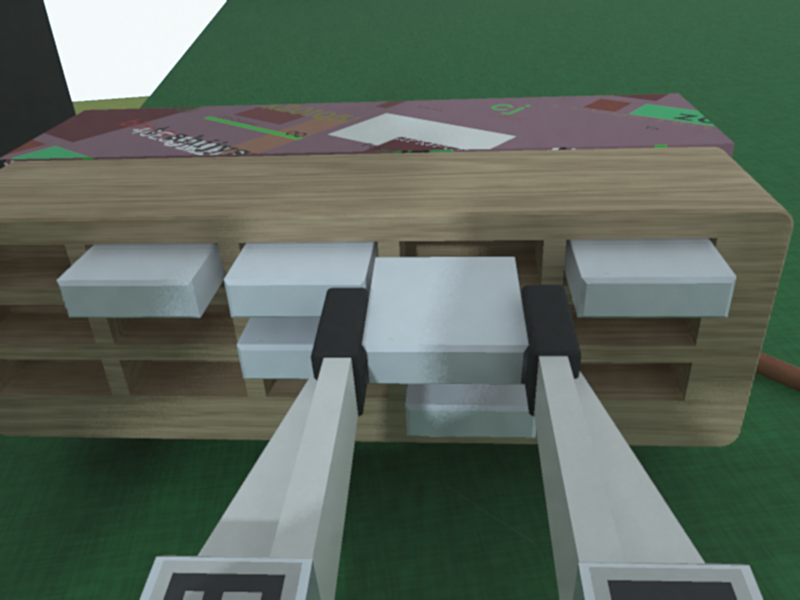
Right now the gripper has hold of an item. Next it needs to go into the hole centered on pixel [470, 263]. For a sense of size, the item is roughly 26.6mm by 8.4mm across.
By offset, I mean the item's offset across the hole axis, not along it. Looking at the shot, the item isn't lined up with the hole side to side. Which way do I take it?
Right
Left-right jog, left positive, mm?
-5.2 mm
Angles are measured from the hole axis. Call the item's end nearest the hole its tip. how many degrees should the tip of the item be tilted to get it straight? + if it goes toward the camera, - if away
-5°
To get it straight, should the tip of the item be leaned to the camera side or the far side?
Lean it 5° to the far side.
